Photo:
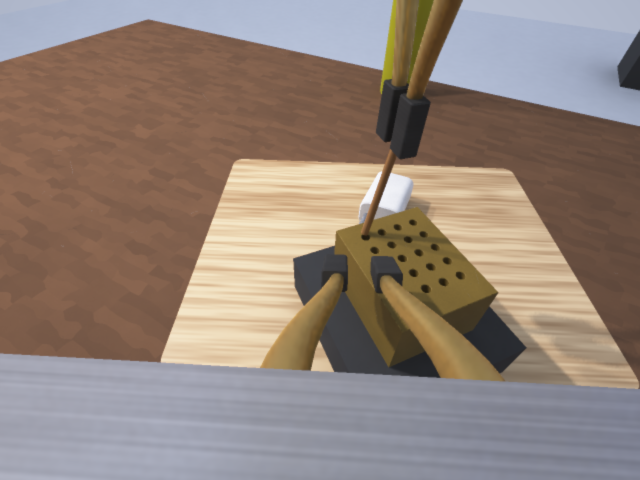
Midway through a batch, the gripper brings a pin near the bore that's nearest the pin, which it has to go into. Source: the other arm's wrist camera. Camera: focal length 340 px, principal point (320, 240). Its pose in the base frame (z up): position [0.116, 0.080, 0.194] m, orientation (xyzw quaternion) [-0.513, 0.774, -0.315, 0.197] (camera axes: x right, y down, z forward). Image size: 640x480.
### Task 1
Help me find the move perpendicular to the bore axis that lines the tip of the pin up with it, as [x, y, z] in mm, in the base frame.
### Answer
[-2.5, 0.6, 0.0]
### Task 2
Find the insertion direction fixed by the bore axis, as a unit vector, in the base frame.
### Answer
[0.00, 0.00, -1.00]
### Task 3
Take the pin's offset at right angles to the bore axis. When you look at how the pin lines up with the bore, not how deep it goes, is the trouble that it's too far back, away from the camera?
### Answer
Yes
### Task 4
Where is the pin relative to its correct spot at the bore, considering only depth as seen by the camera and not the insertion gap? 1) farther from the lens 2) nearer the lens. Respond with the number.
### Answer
1
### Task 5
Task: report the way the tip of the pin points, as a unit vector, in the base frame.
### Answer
[-0.02, 0.20, -0.98]
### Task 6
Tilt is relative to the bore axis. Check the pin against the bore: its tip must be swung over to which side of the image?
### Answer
Right
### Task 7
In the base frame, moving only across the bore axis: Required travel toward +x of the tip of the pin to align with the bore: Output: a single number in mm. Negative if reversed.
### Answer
-2.5
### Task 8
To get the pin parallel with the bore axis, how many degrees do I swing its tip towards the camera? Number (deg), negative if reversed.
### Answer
-8
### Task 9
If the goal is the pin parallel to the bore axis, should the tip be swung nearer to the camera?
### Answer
No
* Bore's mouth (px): (365, 237)
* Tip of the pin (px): (364, 232)
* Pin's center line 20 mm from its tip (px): (375, 202)
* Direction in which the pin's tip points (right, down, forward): [-0.19, 0.75, 0.64]
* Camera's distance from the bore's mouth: 18.2 cm
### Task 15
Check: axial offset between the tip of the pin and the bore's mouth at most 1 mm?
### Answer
Yes
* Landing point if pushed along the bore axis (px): (364, 233)
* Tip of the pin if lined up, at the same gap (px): (365, 236)
